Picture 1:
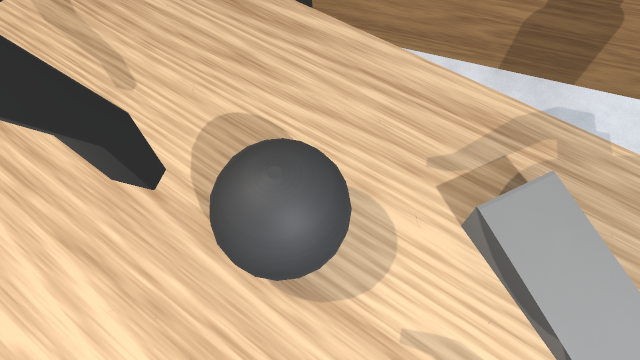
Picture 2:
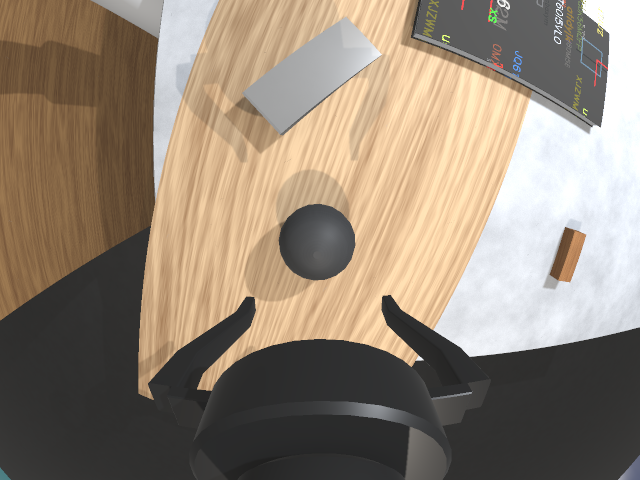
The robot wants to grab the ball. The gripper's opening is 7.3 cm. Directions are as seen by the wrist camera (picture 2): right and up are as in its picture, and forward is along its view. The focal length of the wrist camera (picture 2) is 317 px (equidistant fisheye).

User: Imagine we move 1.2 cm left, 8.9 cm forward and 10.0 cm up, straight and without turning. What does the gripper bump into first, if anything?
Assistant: Nothing

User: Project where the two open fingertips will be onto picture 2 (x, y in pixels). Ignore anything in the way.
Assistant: [262, 167] and [346, 165]

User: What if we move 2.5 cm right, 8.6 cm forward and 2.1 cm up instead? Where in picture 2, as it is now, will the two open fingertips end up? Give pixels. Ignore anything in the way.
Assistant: [305, 259] and [391, 258]

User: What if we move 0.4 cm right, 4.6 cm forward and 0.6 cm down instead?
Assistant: [273, 299] and [375, 297]

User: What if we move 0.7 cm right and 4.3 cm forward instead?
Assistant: [277, 292] and [379, 290]

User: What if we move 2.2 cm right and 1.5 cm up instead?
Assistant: [292, 278] and [418, 276]

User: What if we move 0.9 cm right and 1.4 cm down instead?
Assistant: [270, 327] and [395, 325]

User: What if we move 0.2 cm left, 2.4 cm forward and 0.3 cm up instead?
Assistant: [258, 292] and [371, 291]

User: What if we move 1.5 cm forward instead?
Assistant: [260, 299] and [377, 298]

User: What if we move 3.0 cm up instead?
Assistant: [254, 252] and [382, 250]
